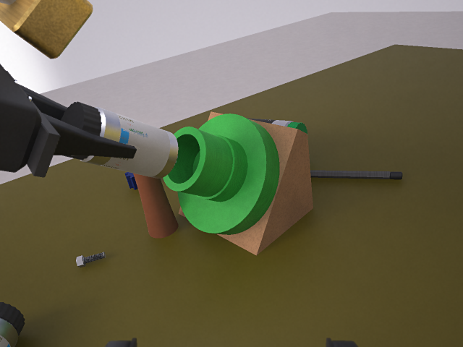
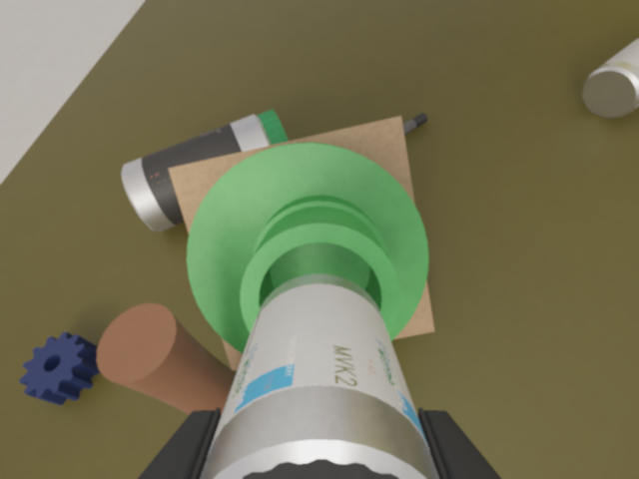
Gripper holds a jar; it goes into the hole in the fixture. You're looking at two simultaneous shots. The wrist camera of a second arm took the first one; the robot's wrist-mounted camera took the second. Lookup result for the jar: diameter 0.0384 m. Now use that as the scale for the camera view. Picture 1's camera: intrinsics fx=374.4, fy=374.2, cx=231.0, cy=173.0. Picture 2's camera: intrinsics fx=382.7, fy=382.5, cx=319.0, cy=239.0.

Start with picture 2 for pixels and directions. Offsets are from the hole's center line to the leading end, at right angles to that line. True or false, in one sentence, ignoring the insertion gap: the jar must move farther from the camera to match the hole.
False, it must not move farther from the camera.

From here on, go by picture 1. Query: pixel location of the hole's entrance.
(182, 158)

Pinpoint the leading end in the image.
(164, 155)

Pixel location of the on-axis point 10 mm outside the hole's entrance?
(173, 155)

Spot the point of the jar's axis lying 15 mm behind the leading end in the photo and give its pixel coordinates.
(148, 151)

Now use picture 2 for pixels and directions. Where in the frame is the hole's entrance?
(320, 301)

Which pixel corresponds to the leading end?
(319, 331)

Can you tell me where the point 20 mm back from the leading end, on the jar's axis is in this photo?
(319, 370)

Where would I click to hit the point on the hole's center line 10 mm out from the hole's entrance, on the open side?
(320, 314)

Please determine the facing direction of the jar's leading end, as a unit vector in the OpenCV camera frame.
[0.00, -0.26, 0.97]

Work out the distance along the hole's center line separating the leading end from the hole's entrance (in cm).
1.80

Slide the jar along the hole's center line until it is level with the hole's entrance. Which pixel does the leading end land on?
(319, 306)

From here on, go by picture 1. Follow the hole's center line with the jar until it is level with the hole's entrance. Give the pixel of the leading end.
(181, 160)
